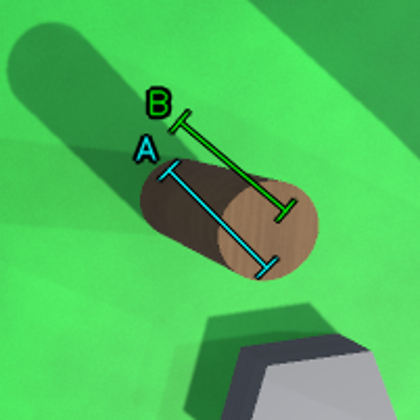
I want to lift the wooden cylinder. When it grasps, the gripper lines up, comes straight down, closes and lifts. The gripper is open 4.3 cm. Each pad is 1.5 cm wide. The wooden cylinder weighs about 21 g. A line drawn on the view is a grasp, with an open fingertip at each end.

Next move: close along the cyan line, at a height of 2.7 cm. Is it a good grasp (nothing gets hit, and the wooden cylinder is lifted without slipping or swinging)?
Yes.
